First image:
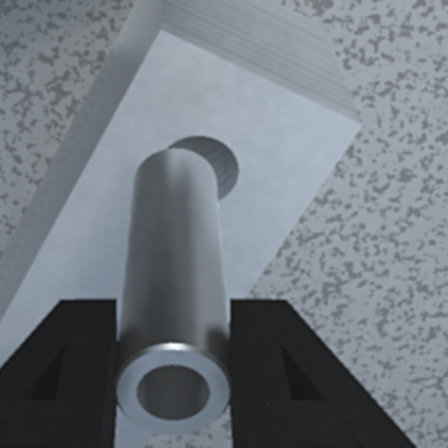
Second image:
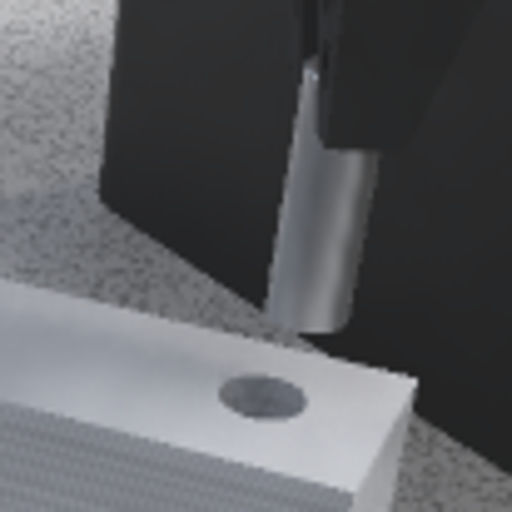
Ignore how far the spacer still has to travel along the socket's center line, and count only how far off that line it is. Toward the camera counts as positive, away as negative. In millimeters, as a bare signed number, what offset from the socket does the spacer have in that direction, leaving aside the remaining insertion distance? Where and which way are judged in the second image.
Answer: -3.3
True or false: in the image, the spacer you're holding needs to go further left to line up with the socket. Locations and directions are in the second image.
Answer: True
